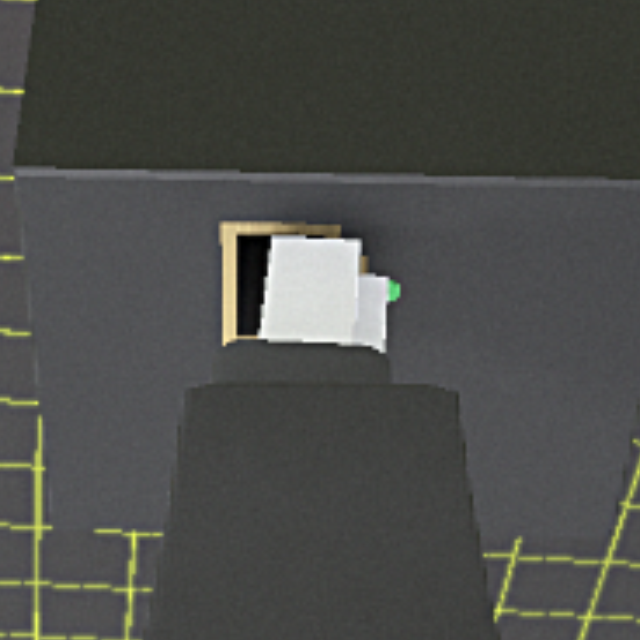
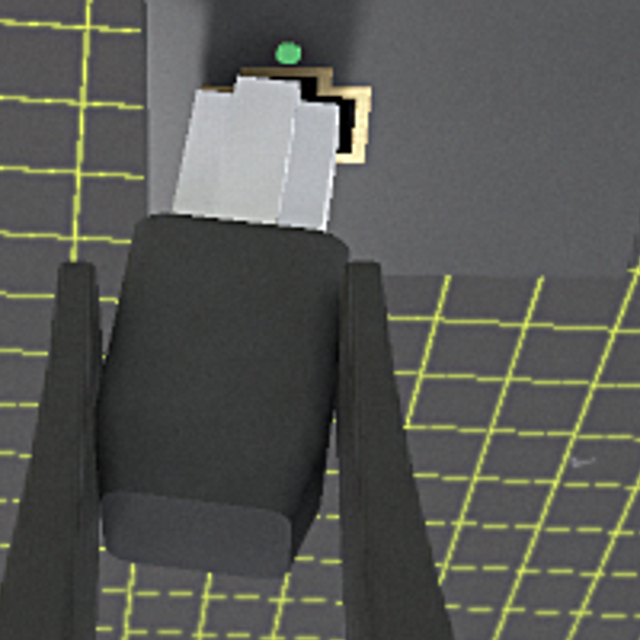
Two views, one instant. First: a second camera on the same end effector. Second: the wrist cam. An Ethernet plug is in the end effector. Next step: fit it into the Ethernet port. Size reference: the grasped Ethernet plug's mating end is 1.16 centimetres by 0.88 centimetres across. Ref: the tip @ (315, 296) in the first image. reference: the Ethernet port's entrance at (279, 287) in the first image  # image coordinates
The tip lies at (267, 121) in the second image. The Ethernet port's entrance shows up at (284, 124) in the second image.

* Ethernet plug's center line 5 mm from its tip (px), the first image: (311, 337)
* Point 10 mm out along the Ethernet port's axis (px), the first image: (278, 383)
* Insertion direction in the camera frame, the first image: [0.00, -0.74, 0.67]
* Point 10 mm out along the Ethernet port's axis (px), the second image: (286, 213)
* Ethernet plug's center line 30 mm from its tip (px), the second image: (214, 431)
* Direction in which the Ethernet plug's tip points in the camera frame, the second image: [0.14, -0.77, 0.62]
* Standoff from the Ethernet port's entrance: 2 mm
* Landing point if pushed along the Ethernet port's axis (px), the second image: (267, 101)
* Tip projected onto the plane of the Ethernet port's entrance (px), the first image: (315, 274)
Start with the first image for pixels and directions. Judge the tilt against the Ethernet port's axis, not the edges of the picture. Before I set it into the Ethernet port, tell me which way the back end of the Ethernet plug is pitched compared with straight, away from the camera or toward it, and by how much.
Toward the camera by 8°
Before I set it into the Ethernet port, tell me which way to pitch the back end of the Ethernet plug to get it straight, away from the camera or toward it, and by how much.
Away from the camera by 8°
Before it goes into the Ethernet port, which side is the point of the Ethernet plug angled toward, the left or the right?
It's angled toward the right.
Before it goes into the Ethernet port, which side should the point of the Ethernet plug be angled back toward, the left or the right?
It should be angled back toward the left.
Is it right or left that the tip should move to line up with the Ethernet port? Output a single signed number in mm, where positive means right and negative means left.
-3
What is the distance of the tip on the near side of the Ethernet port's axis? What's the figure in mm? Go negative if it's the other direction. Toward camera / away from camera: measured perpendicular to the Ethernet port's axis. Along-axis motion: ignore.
1
